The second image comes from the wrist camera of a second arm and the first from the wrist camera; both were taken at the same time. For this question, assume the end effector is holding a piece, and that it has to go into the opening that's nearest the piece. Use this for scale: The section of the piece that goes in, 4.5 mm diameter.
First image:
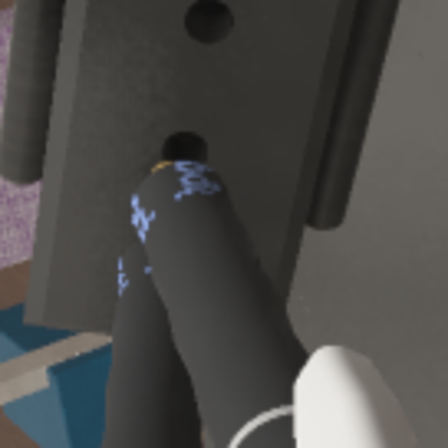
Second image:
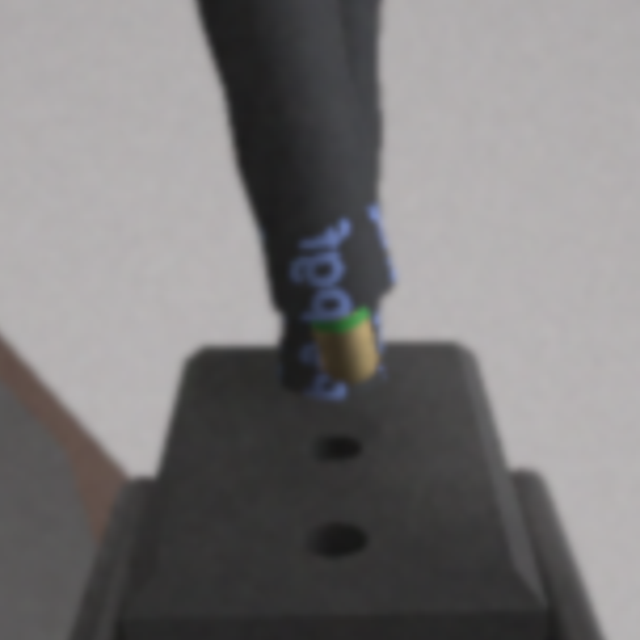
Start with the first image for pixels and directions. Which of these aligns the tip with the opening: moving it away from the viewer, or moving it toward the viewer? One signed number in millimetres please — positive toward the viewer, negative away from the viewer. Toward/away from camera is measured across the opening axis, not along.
0
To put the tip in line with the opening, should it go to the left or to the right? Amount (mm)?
2 mm right
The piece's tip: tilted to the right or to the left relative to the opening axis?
left
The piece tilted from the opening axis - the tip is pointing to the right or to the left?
left
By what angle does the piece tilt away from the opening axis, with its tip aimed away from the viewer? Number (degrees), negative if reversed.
5
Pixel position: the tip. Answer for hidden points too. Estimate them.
[168, 177]
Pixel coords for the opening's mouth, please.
[185, 152]
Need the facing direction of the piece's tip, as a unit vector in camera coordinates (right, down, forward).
[-0.24, -0.41, 0.88]
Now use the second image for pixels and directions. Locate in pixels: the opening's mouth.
[332, 448]
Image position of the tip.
[352, 373]
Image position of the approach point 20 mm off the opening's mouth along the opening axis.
[327, 217]
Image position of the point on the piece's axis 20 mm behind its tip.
[300, 145]
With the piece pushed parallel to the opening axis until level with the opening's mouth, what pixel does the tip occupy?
[352, 449]
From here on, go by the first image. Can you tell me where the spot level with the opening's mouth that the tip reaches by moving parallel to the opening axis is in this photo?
[169, 147]
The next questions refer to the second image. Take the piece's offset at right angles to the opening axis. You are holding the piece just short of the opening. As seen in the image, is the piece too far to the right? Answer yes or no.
Yes
